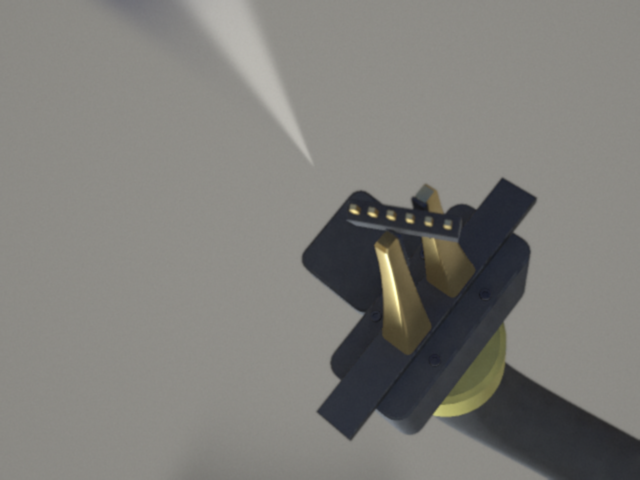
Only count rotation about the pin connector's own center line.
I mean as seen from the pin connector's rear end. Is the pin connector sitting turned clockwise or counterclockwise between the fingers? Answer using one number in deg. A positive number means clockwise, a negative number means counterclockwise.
27.4
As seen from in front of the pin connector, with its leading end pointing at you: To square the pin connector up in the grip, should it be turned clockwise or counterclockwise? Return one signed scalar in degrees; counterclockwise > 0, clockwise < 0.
-27.4
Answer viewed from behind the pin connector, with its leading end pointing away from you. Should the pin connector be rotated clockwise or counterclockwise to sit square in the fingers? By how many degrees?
27.4 degrees counterclockwise
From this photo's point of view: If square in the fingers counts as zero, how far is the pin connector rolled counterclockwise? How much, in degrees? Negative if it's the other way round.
27.4
